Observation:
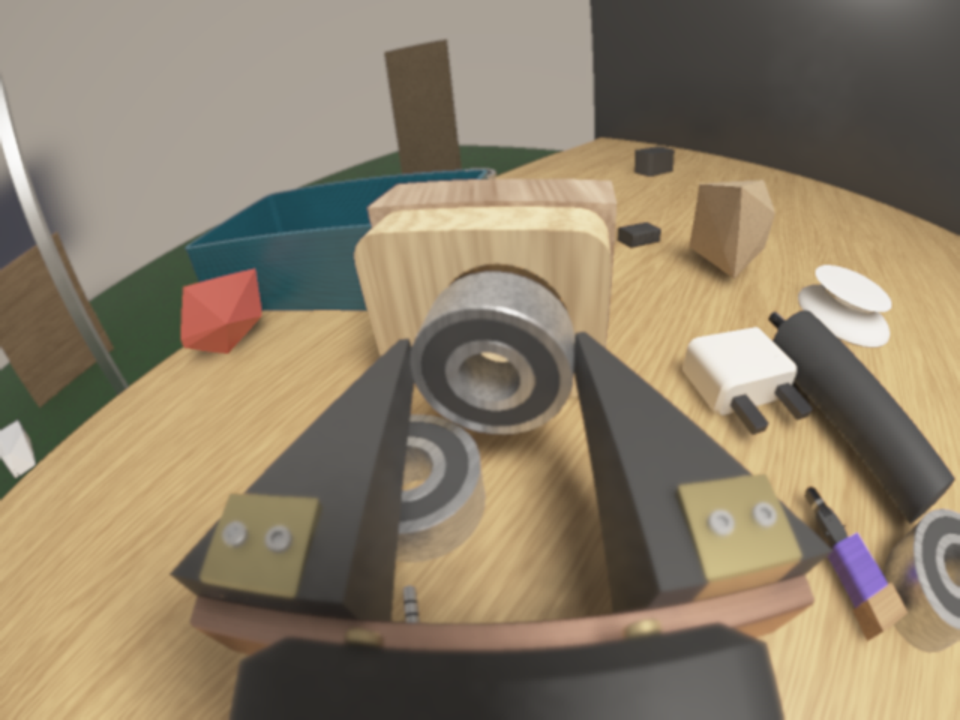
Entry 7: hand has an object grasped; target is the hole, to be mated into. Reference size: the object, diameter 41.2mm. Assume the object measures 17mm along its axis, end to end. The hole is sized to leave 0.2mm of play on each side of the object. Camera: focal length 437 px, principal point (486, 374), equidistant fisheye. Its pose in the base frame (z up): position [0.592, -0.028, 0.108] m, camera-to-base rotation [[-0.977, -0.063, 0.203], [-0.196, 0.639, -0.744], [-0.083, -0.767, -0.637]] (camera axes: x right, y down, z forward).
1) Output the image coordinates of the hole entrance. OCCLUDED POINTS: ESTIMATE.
(502, 323)

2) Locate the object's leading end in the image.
(499, 338)

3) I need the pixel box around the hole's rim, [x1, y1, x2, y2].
[439, 265, 567, 374]

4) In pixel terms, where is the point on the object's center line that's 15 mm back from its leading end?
(490, 374)

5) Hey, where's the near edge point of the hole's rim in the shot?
(519, 268)

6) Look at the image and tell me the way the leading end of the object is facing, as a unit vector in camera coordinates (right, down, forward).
[0.18, -0.64, 0.74]

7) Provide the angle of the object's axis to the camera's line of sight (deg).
37°

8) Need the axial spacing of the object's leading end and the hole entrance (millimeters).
18 mm

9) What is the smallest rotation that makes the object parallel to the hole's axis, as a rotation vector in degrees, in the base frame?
[0, 0, -1]

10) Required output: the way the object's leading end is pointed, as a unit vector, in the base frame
[0.02, -1.00, 0.00]

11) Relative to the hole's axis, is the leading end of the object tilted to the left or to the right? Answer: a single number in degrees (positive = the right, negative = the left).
-1

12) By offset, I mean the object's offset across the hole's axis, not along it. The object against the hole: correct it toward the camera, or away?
away

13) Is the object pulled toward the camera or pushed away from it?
pulled

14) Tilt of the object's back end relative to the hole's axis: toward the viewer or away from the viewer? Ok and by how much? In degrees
0°

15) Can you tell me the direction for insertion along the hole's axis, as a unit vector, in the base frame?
[0.00, -1.00, 0.00]

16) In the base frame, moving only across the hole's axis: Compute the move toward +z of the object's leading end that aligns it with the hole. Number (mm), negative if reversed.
-7

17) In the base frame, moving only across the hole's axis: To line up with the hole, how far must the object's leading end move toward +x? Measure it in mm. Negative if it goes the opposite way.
3
